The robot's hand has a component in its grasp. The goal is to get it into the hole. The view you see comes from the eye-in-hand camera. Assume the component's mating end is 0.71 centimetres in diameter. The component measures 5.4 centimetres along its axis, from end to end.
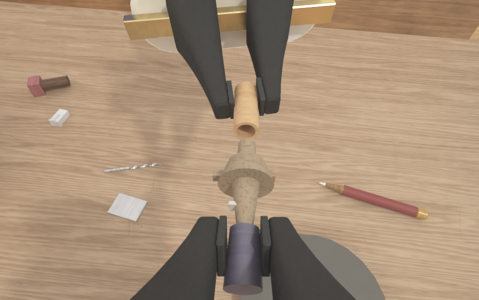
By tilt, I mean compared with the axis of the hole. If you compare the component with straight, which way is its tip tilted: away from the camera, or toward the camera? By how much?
Toward the camera, 1.7 degrees

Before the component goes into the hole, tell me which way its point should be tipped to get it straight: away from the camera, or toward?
Away

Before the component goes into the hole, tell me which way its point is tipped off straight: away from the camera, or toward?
Toward

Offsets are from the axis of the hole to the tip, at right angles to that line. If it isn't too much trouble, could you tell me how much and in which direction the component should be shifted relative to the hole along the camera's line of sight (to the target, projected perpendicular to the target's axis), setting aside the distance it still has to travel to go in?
1.6 mm away from the camera

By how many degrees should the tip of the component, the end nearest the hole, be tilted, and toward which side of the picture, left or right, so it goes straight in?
1.6° to the left

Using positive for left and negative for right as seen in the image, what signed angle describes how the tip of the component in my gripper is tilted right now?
-1.6°

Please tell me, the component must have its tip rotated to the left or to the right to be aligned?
To the left.
